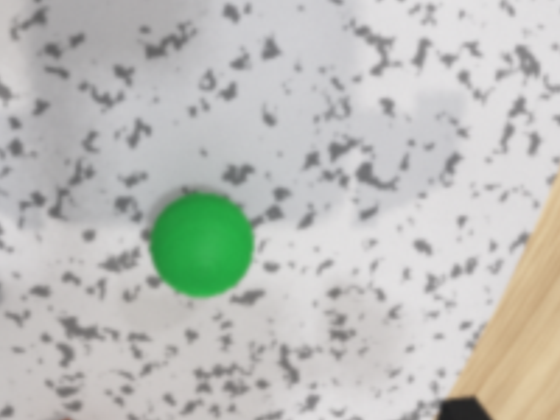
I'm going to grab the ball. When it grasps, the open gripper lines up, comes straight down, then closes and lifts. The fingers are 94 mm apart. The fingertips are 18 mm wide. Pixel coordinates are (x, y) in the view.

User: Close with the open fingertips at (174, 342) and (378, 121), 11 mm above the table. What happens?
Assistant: A finger catches its edge, and pushes it aside.
